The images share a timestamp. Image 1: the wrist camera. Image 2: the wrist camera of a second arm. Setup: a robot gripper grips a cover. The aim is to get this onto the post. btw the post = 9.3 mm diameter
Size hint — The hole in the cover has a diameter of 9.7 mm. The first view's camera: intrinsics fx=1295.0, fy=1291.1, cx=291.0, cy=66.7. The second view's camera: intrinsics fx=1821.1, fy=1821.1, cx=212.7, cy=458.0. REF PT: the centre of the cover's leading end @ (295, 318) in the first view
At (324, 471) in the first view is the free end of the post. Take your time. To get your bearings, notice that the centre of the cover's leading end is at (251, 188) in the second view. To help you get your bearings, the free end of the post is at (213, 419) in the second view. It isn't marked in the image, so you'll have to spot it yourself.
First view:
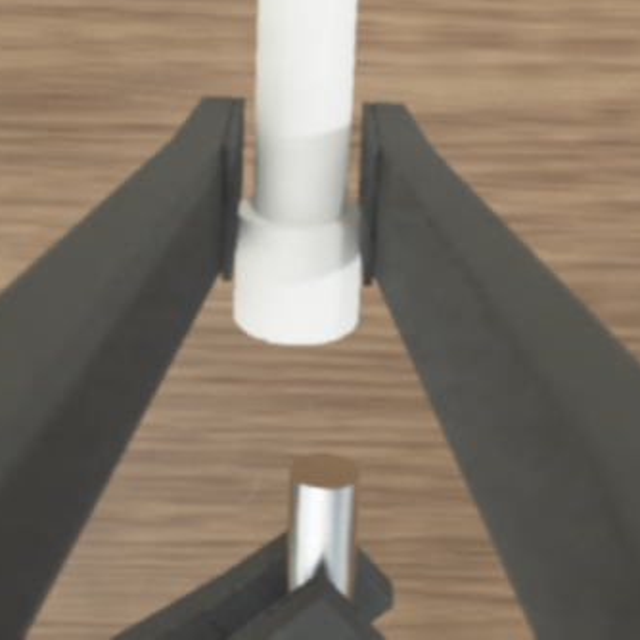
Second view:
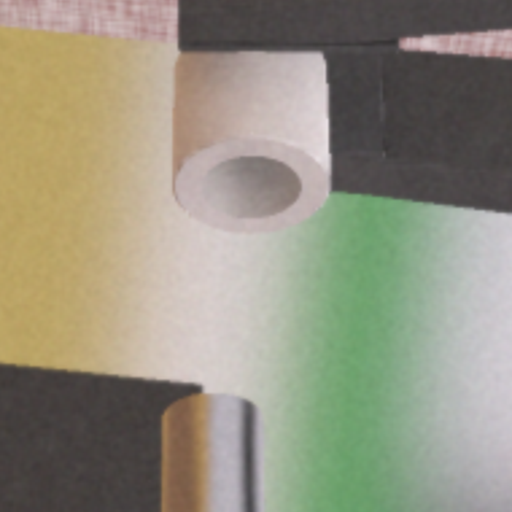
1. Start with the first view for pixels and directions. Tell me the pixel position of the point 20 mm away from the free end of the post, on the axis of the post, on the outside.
(330, 331)
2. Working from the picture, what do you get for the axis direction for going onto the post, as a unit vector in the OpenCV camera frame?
[-0.03, 0.97, 0.23]
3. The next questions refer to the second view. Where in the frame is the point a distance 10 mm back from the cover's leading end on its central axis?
(250, 107)
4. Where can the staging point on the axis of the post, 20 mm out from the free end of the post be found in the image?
(213, 243)
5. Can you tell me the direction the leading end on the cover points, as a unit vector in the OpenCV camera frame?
[0.00, 0.87, -0.49]
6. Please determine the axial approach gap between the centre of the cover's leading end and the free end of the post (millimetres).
23.3 mm
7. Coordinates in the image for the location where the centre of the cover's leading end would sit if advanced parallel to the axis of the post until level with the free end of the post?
(253, 393)
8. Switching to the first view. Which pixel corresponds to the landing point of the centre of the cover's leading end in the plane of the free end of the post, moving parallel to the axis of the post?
(289, 485)
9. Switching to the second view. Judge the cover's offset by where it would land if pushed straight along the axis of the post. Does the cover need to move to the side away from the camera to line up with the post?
Yes
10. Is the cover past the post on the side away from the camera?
No
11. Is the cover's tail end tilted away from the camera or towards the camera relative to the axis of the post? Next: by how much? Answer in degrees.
0°
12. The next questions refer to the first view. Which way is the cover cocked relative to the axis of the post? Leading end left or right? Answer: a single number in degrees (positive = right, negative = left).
0
